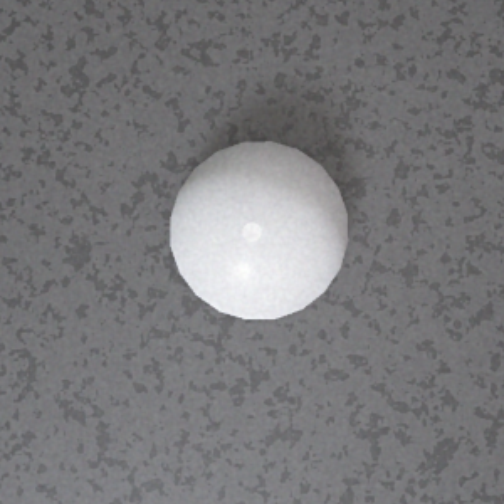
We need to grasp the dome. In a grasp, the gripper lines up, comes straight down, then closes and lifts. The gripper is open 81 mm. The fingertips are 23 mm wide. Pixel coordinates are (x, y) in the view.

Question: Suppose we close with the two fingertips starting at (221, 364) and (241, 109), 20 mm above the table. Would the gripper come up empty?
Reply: Yes.
